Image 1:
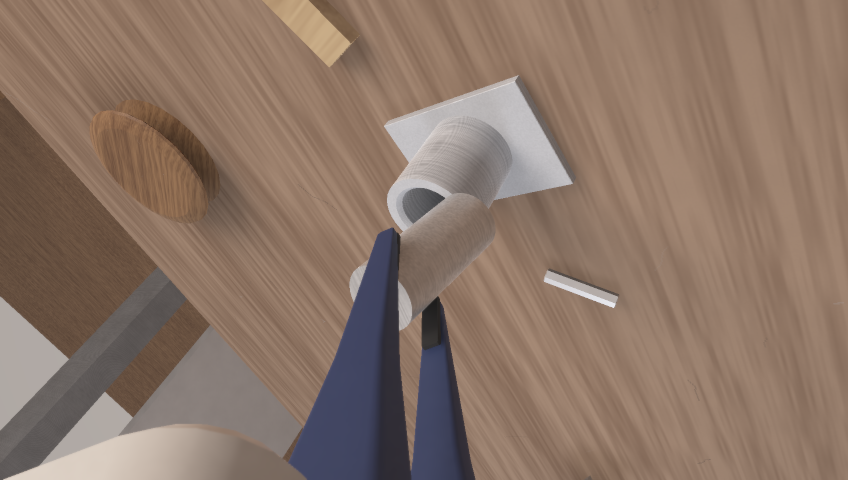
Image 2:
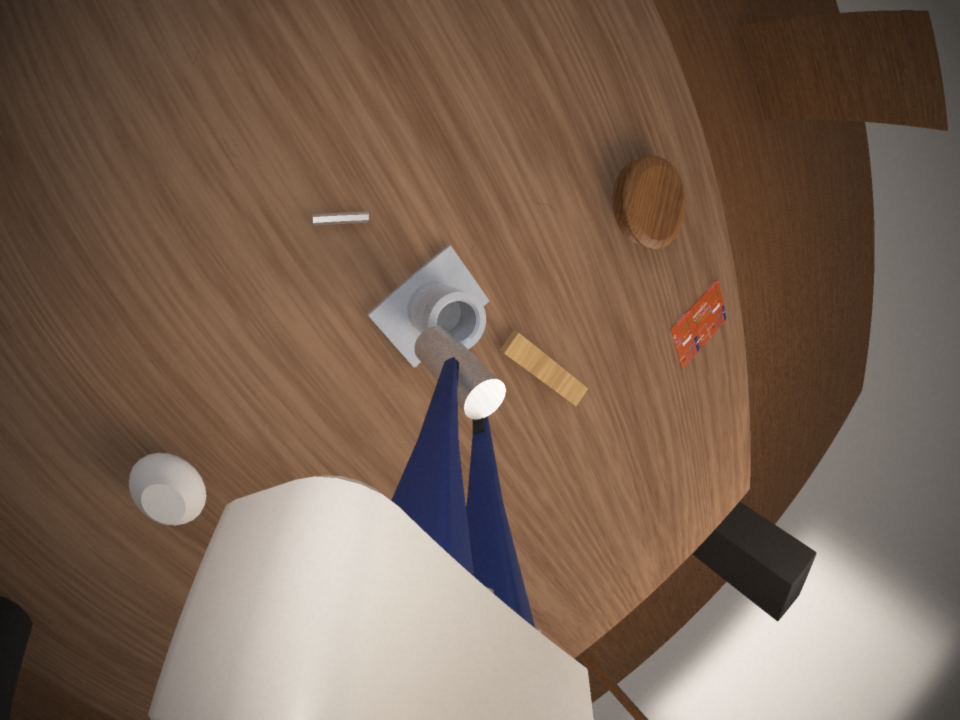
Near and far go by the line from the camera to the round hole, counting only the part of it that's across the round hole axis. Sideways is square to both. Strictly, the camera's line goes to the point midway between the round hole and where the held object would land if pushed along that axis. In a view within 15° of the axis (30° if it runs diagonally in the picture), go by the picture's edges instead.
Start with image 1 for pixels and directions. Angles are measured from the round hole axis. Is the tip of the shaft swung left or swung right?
It's swung right.
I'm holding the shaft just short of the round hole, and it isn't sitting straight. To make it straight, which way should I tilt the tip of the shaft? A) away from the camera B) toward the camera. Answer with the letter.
B
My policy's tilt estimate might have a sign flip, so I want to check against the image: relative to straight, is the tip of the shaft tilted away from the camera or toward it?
The tip is tilted away from the camera.
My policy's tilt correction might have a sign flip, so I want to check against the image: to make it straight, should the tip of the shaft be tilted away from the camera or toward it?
The tip should be tilted toward the camera.
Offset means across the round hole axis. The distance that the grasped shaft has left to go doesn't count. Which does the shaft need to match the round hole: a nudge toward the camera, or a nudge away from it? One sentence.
It needs a nudge away from the camera.
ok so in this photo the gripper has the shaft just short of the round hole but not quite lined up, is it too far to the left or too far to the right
too far to the right
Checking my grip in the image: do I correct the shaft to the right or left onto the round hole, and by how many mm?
Left, 12 mm
